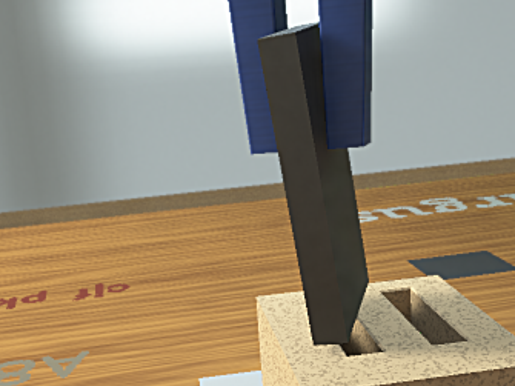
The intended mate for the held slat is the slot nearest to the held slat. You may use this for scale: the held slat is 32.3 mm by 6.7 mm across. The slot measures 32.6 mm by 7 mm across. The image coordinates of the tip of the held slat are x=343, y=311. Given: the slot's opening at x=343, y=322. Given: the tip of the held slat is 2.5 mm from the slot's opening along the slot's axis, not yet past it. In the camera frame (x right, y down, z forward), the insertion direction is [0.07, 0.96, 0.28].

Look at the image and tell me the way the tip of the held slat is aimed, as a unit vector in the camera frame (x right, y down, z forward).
[0.19, 0.94, 0.28]
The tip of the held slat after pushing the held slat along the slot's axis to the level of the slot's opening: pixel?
x=344, y=322
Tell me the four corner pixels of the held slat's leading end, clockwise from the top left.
x=339, y=284, x=369, y=281, x=348, y=343, x=313, y=346
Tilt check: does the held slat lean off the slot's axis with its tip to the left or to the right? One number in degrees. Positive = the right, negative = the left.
7
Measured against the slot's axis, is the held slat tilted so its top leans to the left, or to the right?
Left
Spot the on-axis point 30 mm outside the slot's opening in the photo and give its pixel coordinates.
x=337, y=180
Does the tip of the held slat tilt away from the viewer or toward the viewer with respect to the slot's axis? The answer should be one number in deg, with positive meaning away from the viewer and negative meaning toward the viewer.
1
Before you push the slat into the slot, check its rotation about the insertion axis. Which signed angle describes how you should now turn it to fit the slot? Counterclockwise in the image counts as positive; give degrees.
+24°
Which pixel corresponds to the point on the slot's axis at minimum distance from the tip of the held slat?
x=343, y=311
